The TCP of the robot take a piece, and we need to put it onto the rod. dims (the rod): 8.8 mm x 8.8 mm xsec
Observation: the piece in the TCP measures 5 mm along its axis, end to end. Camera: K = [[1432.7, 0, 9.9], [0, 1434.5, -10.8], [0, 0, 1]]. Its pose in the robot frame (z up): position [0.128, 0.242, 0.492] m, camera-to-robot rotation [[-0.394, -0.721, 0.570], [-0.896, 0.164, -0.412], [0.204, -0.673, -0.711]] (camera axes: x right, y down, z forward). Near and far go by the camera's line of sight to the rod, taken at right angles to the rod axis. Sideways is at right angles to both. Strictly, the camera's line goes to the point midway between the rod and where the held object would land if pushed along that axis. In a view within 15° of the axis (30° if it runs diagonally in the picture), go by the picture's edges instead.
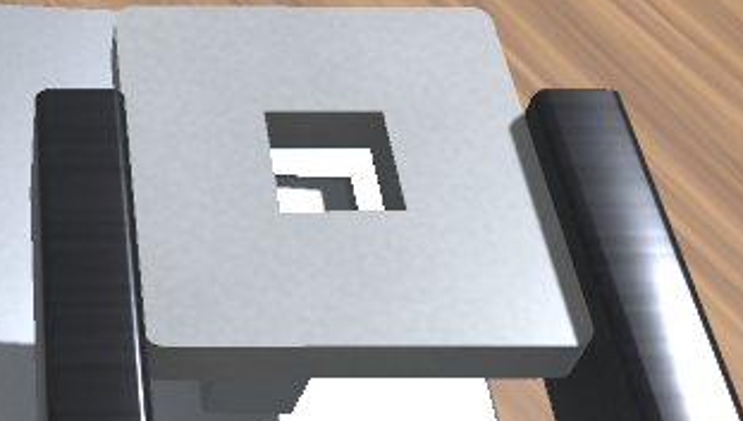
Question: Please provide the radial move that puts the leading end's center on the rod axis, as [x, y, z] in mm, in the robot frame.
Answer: [0.0, 0.2, 0.0]
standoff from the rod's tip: 1.5 mm

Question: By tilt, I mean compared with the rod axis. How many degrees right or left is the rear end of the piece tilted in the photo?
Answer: 4° left.

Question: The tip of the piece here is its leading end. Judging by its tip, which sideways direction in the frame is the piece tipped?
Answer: Right

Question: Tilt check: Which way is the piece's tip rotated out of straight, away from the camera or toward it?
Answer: The tip is rotated 2° away from the camera.

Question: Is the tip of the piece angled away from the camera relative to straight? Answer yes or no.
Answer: yes
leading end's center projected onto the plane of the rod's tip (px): (316,207)

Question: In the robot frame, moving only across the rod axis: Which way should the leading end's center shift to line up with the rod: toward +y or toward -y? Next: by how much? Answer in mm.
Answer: +y, 0.2 mm
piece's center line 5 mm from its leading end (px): (332,161)
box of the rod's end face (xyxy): [273, 177, 356, 241]

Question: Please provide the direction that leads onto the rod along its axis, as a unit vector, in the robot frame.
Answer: [-0.04, -0.09, -0.99]
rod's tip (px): (314,208)
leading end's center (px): (321,197)

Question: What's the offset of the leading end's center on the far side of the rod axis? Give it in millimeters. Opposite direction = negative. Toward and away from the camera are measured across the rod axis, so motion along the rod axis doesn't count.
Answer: +0.2

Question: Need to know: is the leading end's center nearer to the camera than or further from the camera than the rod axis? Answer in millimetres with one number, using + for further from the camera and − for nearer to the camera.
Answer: +0.2
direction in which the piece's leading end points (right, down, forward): [-0.02, 0.68, 0.73]
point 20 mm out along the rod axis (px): (383,55)
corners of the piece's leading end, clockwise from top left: (109,45), (473,45), (577,380), (137,382)

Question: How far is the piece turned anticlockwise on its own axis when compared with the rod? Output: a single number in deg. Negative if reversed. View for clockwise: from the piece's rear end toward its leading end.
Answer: 0

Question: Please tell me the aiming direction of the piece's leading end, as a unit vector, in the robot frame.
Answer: [-0.07, -0.17, -0.98]
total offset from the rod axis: 0.2 mm
